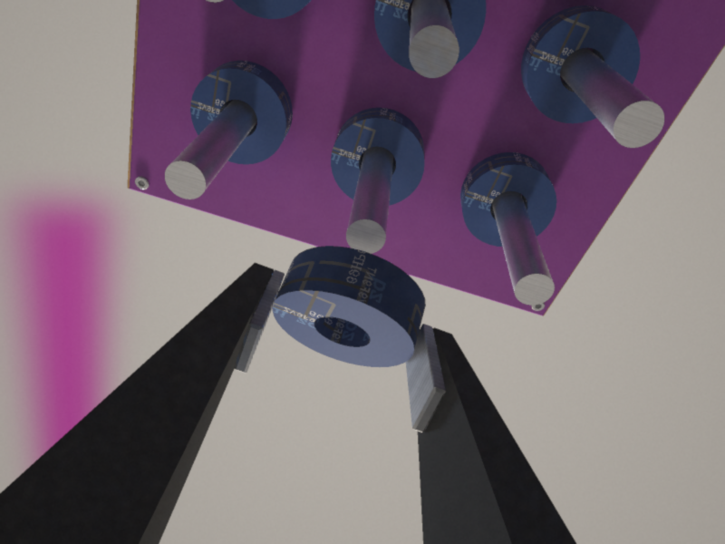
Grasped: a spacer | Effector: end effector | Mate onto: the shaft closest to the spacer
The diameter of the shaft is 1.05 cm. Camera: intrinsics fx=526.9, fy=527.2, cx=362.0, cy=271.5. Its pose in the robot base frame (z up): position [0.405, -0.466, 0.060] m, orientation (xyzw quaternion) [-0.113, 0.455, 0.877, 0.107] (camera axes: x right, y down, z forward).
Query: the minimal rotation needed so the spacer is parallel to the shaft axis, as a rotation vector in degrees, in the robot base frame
[24, 0, -5]
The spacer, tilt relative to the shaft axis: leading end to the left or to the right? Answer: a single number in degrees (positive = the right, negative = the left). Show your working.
Leading end at (357, 289)
10 mm back along its center line: (343, 327)
If it were straight, that would be at (352, 317)
The difference has a component of 7.2 px to the left
At about 4.68 px/mm, that's 7.2 / 4.68 = 1.5 mm
Its back end leans asin(1.5 / 10) = 9° that way, so its leading end points to the right
Final answer: 9
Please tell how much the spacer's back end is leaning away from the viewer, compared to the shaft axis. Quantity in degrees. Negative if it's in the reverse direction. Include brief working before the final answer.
If it were straight, the spacer would be seen about 37° from end-on
It's seen about 61° from end-on
Its back end leans 61 - 37 = 24° away from the viewer, so its leading end points toward the viewer
Final answer: 24
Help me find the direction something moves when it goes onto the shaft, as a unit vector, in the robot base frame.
[0.00, 1.00, 0.00]
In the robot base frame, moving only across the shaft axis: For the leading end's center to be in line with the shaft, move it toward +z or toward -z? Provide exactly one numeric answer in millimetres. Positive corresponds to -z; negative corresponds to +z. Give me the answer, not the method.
0.0
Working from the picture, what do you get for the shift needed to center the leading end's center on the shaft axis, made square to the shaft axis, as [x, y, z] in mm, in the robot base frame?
[-0.1, 0.0, 0.0]
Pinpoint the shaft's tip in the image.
(365, 237)
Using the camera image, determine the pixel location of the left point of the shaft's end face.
(346, 233)
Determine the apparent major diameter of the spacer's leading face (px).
140
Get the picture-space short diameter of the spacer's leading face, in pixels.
70
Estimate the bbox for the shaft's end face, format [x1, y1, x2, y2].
[346, 219, 385, 253]
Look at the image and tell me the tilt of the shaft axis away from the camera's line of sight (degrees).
31
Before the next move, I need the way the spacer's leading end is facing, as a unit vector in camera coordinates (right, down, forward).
[0.28, -0.81, 0.52]
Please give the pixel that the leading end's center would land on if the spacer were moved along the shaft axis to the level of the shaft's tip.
(365, 236)
